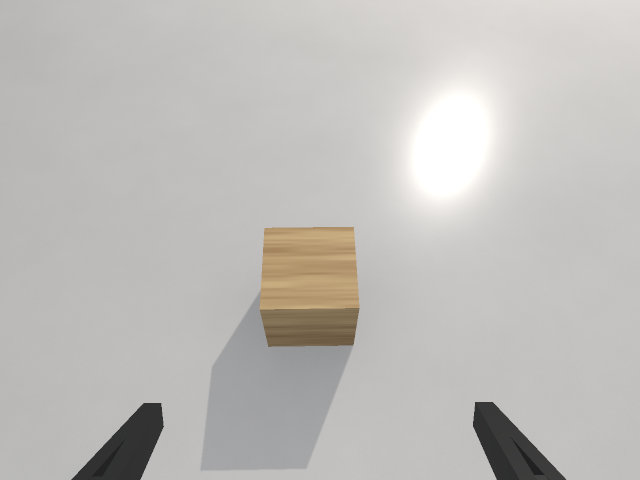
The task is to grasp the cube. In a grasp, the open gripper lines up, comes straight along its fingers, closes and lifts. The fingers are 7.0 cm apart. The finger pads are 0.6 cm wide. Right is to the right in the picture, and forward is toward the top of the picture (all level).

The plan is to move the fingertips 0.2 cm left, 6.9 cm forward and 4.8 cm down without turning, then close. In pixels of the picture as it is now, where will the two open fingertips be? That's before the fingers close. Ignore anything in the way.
(222, 262) and (402, 262)

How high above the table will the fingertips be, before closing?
1.7 cm

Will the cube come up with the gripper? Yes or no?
Yes
